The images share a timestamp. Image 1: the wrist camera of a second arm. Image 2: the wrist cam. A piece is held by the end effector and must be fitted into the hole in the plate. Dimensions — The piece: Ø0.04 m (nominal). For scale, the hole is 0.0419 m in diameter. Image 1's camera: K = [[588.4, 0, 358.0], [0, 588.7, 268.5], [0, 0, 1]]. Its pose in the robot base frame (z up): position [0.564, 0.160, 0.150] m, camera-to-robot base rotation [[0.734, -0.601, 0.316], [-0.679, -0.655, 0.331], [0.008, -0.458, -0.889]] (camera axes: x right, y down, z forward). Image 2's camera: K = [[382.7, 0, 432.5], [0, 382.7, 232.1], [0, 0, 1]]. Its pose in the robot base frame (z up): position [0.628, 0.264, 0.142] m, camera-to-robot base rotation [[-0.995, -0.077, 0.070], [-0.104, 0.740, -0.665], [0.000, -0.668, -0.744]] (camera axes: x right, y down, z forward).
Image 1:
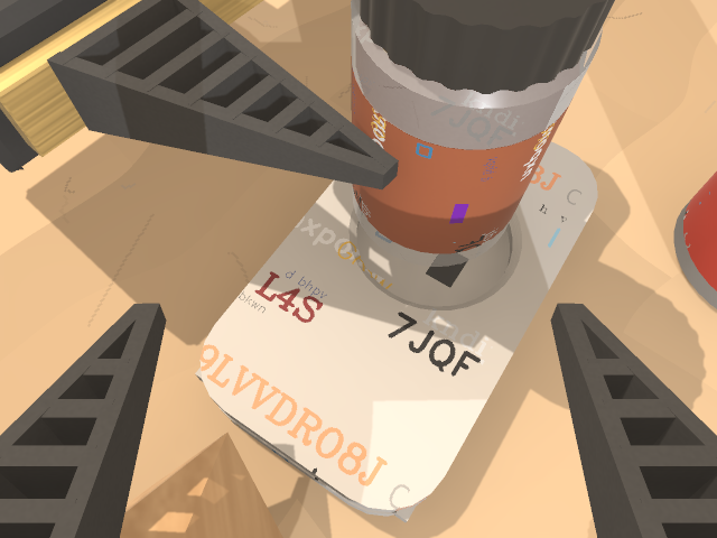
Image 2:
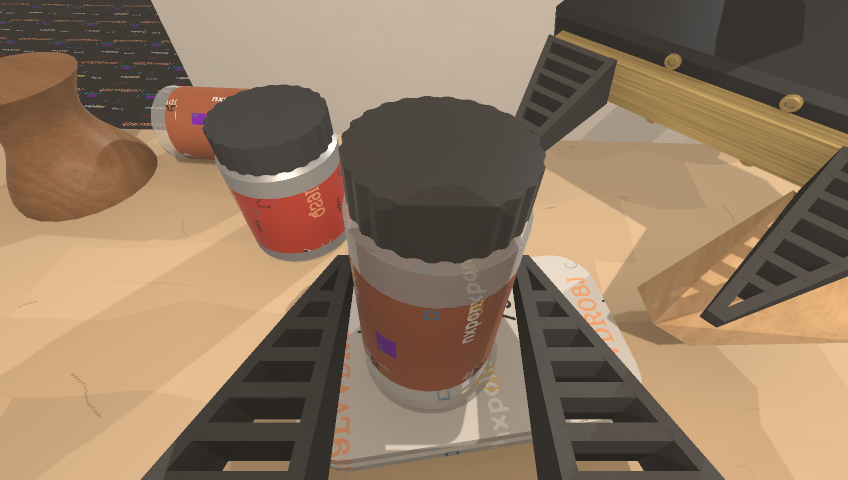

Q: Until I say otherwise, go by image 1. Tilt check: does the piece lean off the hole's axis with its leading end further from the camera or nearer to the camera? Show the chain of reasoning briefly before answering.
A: Leading end at x=431, y=197
50 mm back along its center line: x=465, y=51
If it were straight, that would be at x=465, y=37
The difference has a component of 13.3 px nearer to the camera
At about 4.04 px/mm, that's 13.3 / 4.04 = 3.3 mm
Its back end leans asin(3.3 / 50) = 4° that way, so its leading end points further from the camera
Answer: further
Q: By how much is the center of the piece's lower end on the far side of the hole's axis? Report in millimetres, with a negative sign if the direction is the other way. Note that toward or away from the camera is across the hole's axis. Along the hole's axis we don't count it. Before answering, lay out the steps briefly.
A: Image 1: leading end at x=431, y=197, hole at x=435, y=231
Image 2: leading end at x=427, y=340, hole at x=431, y=344
Let g be the gap along the axis, d the offset away from image 1's camera, and s the offset to the right in image 1
s ≈ -2.8 mm
In image 1 it looks 8.1 mm out along the axis: 0.53 g + 0.85 d + 0.01 s = 8.1
In image 2 it looks 1.2 mm out along the axis: 0.43 g - 0.4 d + 0.81 s = 1.2
Solving: g = 10.7 mm, d = 2.9 mm
Answer: 2.9
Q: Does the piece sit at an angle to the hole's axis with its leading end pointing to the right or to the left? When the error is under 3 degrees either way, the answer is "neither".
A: neither
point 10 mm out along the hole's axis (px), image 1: x=440, y=210
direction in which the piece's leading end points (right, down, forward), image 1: [-0.01, 0.40, 0.92]
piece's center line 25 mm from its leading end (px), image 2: x=430, y=295
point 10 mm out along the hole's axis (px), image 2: x=430, y=330
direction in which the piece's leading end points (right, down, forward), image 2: [-0.05, 0.70, 0.71]
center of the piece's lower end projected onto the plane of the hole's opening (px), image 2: x=427, y=354
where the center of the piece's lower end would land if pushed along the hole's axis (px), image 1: x=426, y=219
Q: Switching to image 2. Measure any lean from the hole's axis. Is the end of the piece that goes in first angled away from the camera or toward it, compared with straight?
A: toward
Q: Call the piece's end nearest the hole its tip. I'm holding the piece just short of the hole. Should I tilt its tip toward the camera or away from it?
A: Away from the camera.
